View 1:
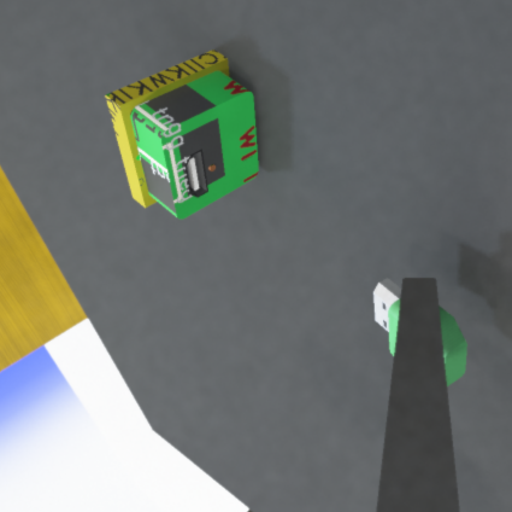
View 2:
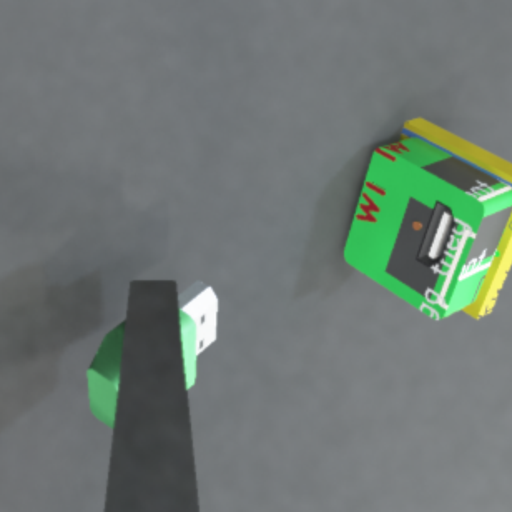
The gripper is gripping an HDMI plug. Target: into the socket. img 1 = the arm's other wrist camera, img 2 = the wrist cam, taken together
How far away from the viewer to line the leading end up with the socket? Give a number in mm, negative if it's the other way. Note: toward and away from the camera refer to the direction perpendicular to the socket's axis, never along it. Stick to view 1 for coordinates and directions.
-2.6
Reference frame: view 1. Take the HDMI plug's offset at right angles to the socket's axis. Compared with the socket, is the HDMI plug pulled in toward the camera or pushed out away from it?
Pushed out
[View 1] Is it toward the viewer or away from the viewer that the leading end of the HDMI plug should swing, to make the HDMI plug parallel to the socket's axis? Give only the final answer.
toward
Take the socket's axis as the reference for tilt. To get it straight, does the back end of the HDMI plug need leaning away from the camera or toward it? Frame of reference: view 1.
Away from the camera
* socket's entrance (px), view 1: (196, 175)
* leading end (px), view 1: (381, 302)
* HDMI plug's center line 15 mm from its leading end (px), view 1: (420, 334)
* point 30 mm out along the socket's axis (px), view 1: (270, 232)
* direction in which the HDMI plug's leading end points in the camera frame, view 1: [-0.66, -0.52, 0.55]
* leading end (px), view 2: (207, 313)
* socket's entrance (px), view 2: (436, 236)
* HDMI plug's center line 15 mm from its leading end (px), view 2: (153, 359)
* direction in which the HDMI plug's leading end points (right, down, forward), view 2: [0.66, -0.52, 0.55]
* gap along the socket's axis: 66.0 mm
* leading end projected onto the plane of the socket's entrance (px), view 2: (422, 226)
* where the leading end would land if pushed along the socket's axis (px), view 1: (208, 170)
